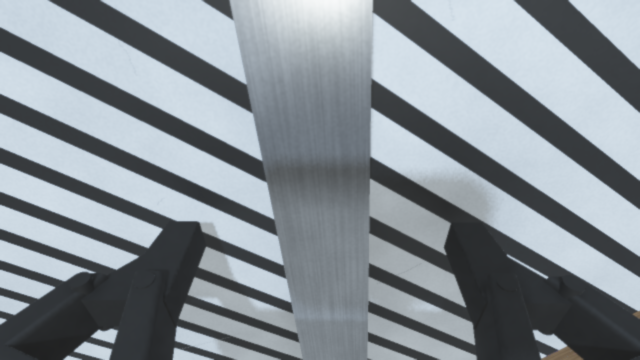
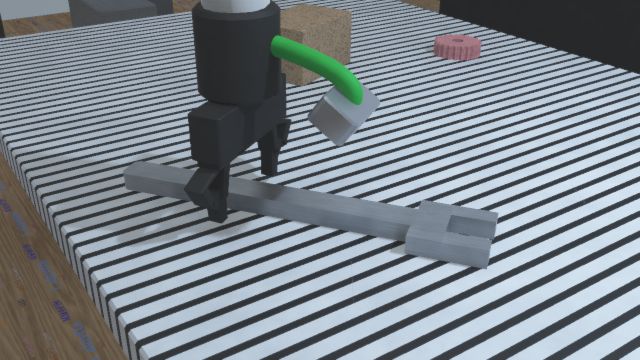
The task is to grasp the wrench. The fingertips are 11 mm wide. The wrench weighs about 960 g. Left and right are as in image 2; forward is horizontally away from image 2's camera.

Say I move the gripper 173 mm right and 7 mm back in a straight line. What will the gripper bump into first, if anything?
The wrench
